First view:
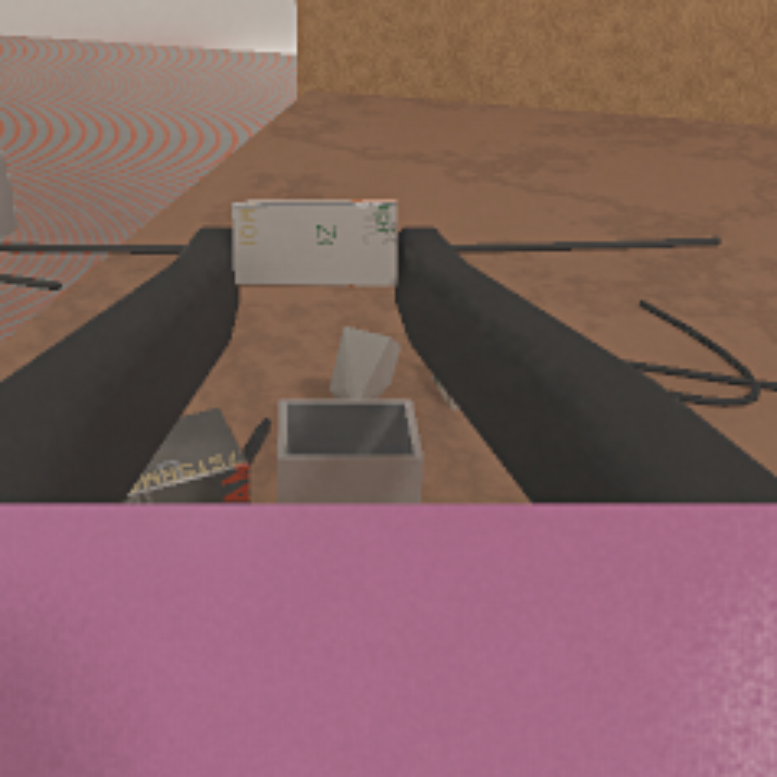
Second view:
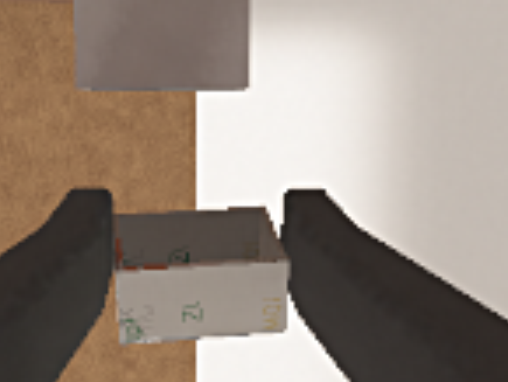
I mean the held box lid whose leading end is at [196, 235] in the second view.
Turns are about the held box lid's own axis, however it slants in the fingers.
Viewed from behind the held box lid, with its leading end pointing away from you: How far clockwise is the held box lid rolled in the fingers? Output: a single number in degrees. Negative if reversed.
+6
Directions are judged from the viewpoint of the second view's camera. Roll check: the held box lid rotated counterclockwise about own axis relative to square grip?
Yes
